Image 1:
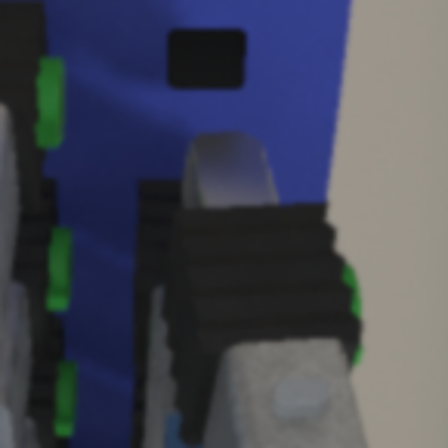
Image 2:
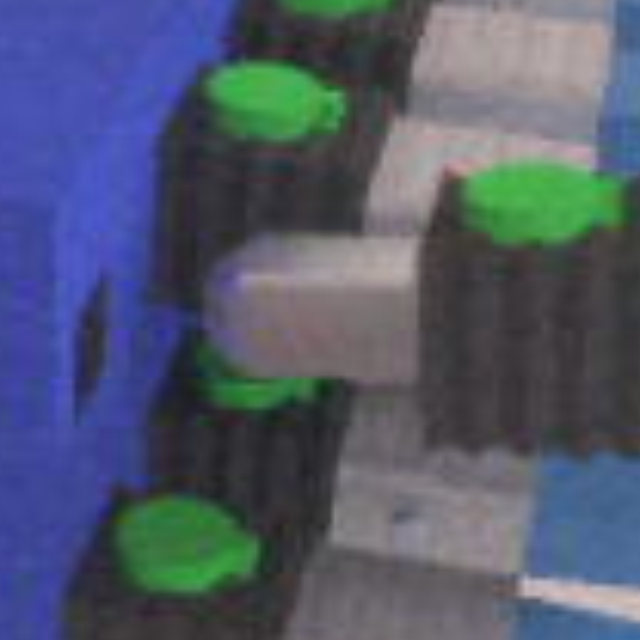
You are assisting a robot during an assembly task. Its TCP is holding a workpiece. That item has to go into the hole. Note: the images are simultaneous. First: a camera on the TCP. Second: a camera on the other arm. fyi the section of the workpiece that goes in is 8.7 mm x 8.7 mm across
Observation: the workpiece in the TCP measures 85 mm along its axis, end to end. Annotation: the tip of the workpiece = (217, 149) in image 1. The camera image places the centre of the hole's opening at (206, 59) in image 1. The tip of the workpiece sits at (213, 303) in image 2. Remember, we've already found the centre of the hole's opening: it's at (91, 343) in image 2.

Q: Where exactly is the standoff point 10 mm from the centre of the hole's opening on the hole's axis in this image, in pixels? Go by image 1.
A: (208, 117)
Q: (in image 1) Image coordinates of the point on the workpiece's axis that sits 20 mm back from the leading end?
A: (246, 281)
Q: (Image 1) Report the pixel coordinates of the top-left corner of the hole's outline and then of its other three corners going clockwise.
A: (167, 27), (247, 28), (244, 90), (166, 89)
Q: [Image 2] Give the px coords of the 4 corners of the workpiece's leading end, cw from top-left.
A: (218, 257), (223, 320), (209, 350), (203, 286)
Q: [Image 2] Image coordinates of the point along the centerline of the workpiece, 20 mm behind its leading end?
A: (470, 310)
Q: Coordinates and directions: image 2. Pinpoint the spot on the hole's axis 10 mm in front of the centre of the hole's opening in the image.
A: (219, 364)
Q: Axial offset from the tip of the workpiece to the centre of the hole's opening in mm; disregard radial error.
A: 8.1 mm
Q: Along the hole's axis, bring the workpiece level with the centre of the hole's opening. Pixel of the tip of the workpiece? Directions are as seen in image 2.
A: (113, 287)
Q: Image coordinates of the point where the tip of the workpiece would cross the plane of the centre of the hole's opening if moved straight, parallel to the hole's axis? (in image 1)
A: (215, 102)
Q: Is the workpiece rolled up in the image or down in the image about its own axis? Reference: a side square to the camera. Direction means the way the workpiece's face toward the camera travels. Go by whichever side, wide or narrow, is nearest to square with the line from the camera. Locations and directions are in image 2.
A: down
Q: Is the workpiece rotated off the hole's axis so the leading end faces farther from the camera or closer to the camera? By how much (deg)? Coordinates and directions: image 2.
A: 4° farther
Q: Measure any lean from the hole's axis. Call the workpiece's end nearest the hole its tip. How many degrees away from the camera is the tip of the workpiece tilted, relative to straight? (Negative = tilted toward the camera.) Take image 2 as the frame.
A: 4°
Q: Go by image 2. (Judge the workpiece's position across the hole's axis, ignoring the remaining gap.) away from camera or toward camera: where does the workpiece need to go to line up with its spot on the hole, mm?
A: toward camera, 4.9 mm
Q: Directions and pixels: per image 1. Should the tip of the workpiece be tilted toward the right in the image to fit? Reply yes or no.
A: yes
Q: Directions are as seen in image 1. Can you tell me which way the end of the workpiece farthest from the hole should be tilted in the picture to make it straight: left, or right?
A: Left
